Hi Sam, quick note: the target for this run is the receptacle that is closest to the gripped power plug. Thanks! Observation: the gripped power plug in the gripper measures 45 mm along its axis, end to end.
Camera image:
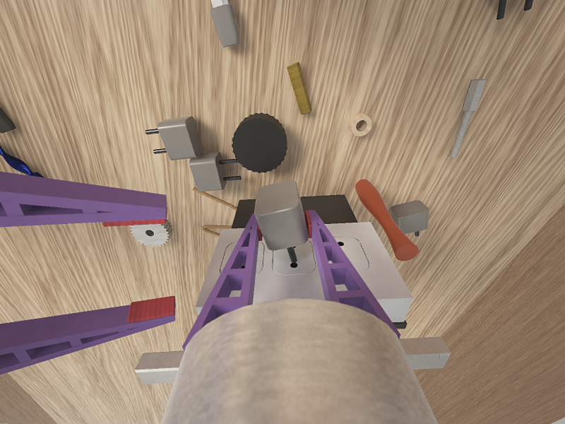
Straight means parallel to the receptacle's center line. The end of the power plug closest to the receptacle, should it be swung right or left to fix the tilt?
It should be swung left.
